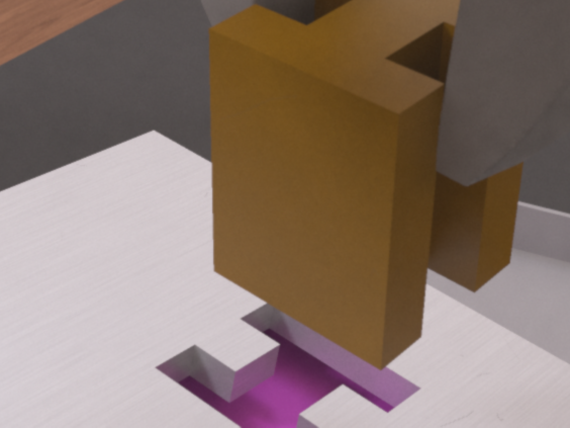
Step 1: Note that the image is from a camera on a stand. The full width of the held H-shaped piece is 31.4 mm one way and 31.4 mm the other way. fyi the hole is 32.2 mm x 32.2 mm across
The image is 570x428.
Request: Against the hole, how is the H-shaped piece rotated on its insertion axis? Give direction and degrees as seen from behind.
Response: Clockwise 2°

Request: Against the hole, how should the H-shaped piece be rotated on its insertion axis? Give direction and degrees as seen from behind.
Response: Anticlockwise 2°
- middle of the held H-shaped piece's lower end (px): (361, 267)

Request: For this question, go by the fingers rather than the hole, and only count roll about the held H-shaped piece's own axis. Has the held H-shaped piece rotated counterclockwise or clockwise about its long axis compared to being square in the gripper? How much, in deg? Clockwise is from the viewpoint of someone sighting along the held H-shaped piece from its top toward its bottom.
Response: 0 deg

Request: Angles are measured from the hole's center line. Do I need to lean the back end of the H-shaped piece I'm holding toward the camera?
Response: No.

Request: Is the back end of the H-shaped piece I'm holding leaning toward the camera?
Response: Yes.

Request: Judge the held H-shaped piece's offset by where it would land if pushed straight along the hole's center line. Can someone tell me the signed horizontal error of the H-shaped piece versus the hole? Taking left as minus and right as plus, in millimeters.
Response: +7 mm

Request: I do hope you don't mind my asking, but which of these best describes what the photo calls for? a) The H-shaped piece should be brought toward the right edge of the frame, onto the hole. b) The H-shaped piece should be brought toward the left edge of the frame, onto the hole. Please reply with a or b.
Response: b

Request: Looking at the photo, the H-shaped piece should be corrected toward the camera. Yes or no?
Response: No

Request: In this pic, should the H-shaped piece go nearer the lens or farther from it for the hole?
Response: Farther
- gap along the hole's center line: 31 mm
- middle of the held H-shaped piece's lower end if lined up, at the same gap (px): (322, 221)
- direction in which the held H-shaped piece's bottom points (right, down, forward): [0.03, 0.84, 0.55]

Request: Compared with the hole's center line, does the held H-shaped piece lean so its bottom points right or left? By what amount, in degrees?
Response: 8 deg right

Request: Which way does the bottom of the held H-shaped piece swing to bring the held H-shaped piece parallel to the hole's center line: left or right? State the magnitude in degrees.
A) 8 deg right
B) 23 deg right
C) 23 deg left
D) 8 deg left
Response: D
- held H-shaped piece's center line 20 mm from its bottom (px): (367, 157)
